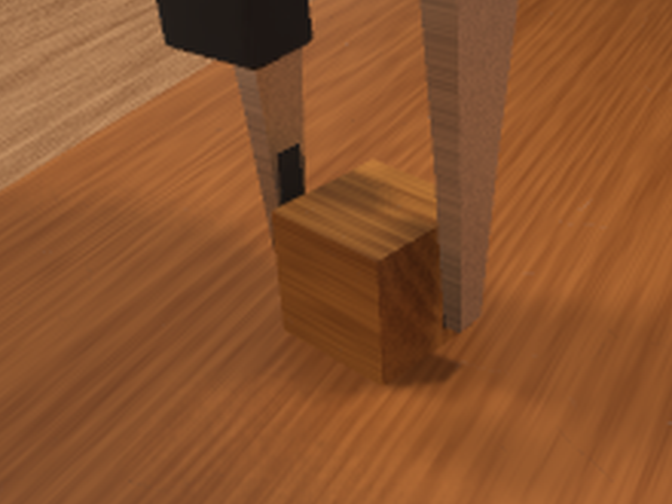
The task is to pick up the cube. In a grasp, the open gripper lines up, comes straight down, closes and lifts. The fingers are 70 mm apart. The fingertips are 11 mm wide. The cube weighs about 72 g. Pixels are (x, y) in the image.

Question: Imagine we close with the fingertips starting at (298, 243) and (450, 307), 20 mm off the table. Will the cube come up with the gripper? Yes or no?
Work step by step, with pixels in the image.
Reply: Way in: clear.
The fingers overlap it by 29 mm from their tips.
Width at the pads: 49 mm
Once gripped, the pads press on it head-on.
Weight: about 72 g
Center of mass: (377, 268), 1 mm horizontally from the middle of where it's gripped
The pads can hold that.
Answer: Yes
